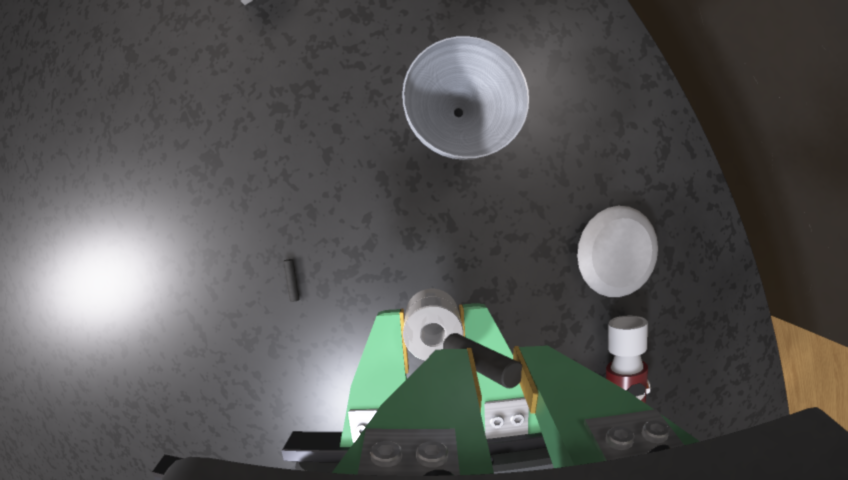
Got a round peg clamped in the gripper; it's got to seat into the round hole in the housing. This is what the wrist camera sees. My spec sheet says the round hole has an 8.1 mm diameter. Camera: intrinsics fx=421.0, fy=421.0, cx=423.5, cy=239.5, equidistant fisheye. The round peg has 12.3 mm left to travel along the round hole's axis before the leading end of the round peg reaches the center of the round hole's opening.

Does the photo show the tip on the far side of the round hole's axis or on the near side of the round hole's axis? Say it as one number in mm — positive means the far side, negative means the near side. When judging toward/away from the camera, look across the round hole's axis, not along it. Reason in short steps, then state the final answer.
Tip at (452,344), round hole at (433,334)
Gap along the axis ≈ 12.3 mm
Pushed straight in, it lands at (450,330)
Its miss has a component of 1.7 px to the near side
Scale that way ≈ 2.76 px/mm
Offset = 1.7 / 2.76 = 0.6 mm
=> -0.6
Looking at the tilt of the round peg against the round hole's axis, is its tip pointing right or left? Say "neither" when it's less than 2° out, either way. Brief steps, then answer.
Tip at (452,344)
30 mm back along its center line: (513,375)
If it were straight, that would be at (460,388)
The difference has a component of 54.8 px right
At about 4.02 px/mm, that's 54.8 / 4.02 = 13.6 mm
Its rear end leans asin(13.6 / 30) = 27° that way, so its tip points left
=> Left
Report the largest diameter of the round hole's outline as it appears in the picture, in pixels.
24 px
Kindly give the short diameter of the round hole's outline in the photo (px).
22 px
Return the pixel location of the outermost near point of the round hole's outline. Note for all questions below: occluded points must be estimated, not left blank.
(431,323)
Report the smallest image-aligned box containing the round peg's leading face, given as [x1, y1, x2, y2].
[442, 332, 462, 355]
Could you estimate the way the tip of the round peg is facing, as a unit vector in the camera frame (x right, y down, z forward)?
[-0.45, -0.06, 0.89]
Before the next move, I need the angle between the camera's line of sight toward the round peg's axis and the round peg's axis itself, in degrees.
36°
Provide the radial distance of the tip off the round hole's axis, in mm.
5.8 mm
